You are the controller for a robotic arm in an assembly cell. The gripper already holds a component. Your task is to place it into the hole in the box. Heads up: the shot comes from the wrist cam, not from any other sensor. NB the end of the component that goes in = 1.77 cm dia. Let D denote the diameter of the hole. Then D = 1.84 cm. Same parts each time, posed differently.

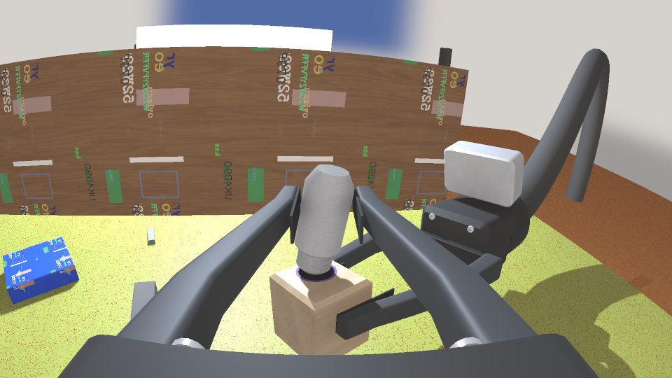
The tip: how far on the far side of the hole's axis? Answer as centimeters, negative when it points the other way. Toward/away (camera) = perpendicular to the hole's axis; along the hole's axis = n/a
0.1
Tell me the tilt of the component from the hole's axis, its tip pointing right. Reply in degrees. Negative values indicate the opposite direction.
-11
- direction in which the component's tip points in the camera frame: [-0.20, 0.92, 0.34]

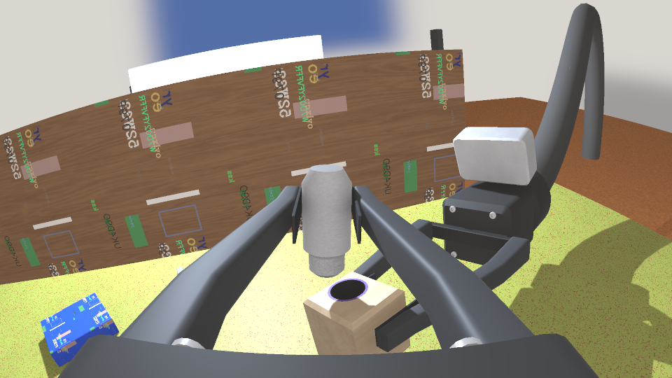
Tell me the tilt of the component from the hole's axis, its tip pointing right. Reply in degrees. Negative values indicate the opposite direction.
-11
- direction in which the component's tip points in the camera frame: [-0.01, 0.96, 0.27]

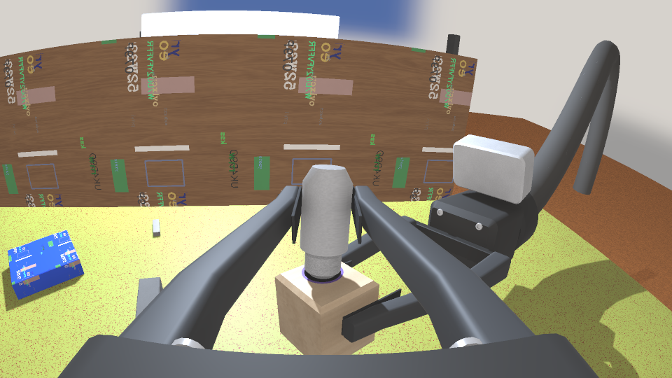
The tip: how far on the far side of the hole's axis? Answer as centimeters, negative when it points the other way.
-0.3
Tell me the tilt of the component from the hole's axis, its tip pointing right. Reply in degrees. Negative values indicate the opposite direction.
-4
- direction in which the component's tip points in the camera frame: [-0.07, 0.98, 0.21]

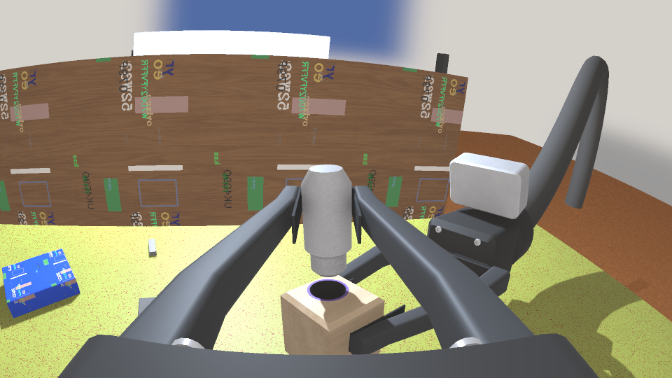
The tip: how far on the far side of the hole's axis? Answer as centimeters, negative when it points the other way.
0.3
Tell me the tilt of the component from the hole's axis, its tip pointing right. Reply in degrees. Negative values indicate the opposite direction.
2
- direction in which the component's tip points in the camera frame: [0.02, 0.96, 0.29]

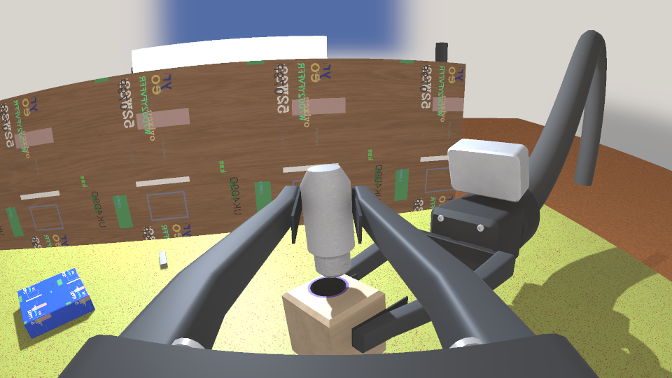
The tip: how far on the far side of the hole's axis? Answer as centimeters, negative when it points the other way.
0.0
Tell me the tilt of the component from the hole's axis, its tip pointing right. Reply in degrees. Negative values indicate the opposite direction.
0
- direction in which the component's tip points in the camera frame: [0.08, 0.96, 0.27]

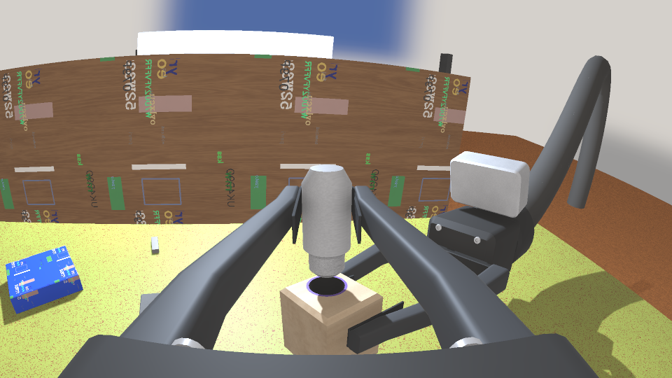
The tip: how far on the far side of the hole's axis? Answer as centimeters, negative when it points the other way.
0.0
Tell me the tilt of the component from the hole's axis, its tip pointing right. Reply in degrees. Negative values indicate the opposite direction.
0
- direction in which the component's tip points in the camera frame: [-0.01, 0.96, 0.27]

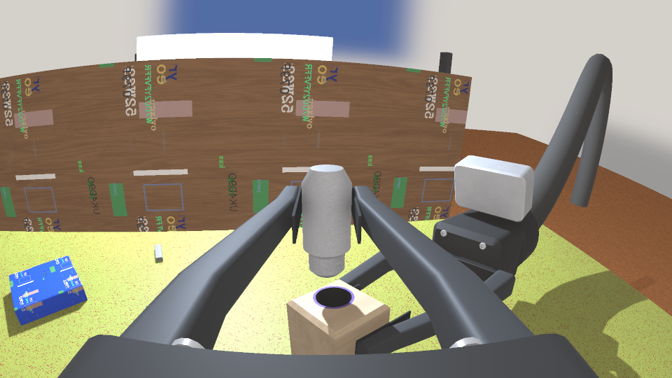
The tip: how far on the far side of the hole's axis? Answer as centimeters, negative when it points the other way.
0.3
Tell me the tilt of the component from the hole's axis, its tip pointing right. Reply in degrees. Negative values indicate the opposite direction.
-1
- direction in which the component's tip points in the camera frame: [-0.01, 0.96, 0.27]

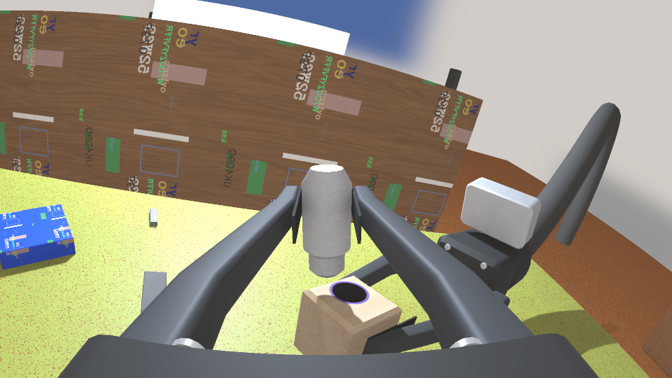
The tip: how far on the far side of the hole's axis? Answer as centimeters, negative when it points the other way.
-0.2
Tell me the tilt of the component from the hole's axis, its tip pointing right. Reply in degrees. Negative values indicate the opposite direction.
10
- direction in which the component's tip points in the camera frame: [-0.01, 0.96, 0.27]
